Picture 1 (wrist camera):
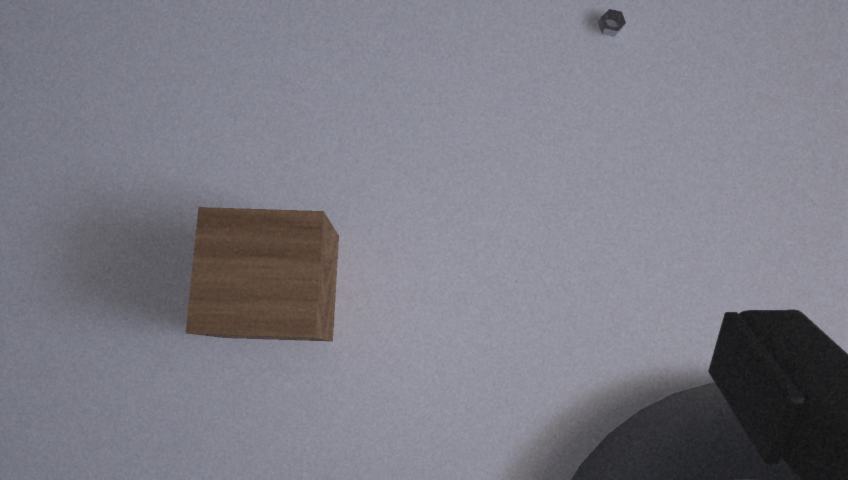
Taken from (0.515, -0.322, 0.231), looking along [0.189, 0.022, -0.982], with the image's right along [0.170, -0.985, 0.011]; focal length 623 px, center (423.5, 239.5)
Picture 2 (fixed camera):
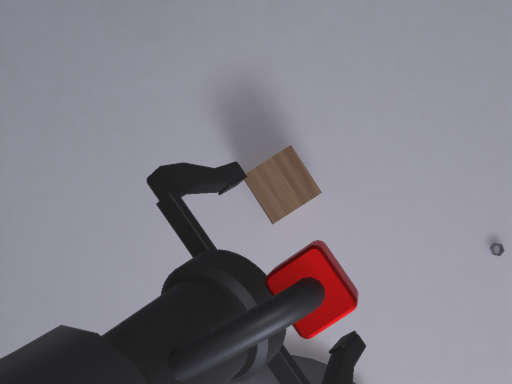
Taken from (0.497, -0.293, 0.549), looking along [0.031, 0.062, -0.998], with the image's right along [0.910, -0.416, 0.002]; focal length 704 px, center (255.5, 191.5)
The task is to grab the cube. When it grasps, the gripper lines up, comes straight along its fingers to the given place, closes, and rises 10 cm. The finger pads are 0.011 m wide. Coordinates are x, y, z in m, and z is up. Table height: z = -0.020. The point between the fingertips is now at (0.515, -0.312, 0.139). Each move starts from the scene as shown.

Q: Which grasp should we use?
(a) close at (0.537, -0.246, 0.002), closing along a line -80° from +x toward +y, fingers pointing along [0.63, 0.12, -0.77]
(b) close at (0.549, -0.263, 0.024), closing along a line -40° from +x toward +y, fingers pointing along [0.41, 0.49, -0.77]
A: (a)

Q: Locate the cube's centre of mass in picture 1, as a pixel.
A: (270, 279)

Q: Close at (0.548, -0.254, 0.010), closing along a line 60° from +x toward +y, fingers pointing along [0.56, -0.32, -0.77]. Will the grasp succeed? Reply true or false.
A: true

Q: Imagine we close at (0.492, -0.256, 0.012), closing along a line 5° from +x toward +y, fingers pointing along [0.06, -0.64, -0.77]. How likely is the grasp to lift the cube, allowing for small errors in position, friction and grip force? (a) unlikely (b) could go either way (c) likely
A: a

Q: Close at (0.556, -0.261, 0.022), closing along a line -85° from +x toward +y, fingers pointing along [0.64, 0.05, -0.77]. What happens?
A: It's held firmly, and lifts cleanly.

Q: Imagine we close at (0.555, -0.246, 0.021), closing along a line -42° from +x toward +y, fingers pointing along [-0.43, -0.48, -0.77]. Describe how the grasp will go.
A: It slips out of the fingers as they lift.

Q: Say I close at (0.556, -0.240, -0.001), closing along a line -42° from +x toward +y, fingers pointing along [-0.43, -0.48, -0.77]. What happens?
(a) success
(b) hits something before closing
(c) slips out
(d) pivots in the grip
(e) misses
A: c

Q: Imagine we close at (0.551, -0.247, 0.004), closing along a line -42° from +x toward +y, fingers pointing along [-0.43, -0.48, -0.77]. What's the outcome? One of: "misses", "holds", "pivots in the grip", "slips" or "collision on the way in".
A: slips

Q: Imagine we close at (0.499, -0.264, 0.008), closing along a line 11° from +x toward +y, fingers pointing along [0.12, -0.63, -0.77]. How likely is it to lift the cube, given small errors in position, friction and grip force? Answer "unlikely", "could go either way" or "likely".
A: unlikely
